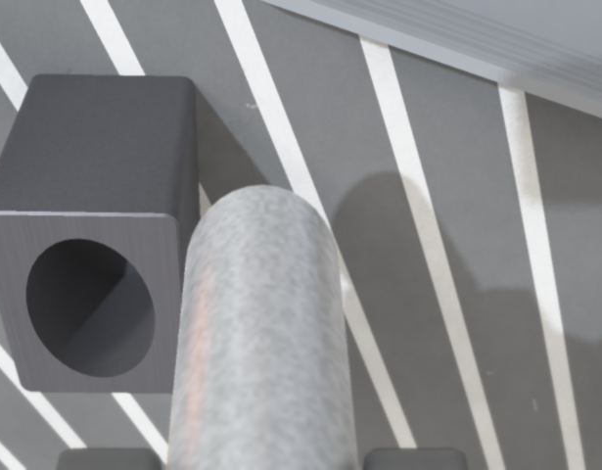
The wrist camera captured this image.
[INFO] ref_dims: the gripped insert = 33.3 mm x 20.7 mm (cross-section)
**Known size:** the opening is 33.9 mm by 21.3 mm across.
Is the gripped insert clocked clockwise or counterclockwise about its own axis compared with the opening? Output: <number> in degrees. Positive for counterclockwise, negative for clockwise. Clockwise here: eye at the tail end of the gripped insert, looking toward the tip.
1

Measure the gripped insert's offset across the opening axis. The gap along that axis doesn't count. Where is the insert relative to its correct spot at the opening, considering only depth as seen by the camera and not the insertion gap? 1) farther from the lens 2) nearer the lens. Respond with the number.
2

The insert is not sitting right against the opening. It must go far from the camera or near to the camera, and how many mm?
Far from the camera, by 27.9 mm.

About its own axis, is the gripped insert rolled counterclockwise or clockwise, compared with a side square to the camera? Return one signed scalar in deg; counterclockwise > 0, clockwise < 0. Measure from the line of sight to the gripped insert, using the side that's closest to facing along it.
0

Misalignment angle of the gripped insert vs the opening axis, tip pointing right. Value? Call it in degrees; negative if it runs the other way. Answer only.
0

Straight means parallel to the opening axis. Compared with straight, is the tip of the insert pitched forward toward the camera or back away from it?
The tip is pitched forward toward the camera.

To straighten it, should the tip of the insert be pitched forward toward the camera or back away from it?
The tip should be pitched back away from the camera.
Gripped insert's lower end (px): [262, 279]
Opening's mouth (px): [91, 313]
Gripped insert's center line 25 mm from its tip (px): [262, 441]
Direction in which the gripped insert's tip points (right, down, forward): [0.00, -0.69, 0.72]
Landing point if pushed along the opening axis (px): [262, 205]
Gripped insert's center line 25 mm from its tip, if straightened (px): [262, 436]
